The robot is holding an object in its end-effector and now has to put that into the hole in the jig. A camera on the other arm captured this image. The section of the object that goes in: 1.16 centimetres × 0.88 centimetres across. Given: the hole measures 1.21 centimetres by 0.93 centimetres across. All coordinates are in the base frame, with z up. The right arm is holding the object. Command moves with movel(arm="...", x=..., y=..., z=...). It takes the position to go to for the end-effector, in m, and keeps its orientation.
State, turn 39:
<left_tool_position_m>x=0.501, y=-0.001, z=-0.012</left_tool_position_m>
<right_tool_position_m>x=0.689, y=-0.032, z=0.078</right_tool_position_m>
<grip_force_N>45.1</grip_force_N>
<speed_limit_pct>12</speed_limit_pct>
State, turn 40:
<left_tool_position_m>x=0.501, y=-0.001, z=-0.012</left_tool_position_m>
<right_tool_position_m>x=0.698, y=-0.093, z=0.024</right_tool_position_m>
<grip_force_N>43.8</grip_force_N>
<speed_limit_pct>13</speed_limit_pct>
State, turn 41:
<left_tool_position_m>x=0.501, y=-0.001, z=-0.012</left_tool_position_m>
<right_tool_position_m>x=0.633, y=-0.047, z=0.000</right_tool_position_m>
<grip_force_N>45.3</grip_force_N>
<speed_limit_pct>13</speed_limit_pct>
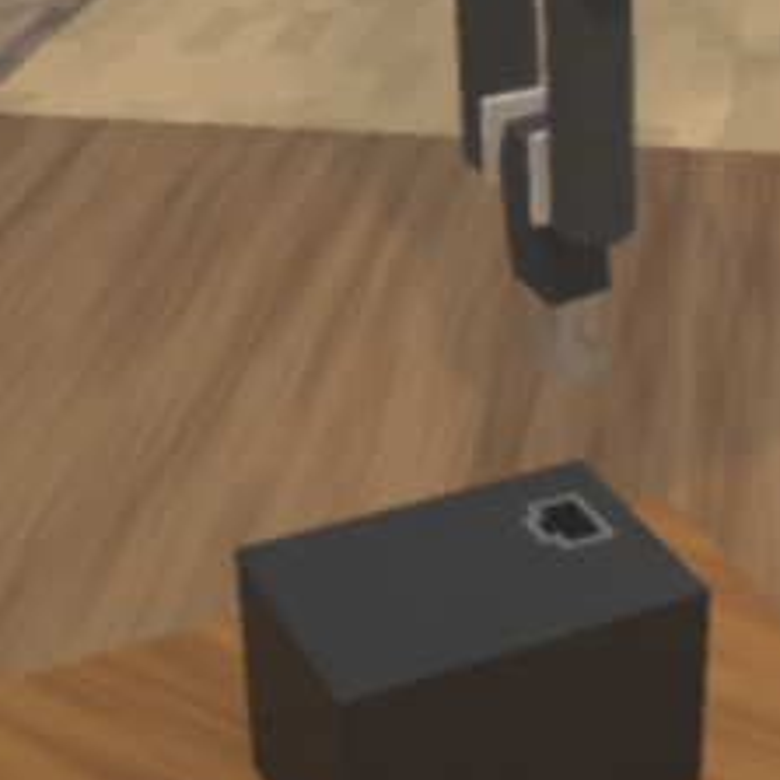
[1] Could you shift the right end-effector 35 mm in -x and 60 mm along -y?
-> movel(arm="right", x=0.598, y=-0.107, z=0.000)

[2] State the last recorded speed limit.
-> 13%
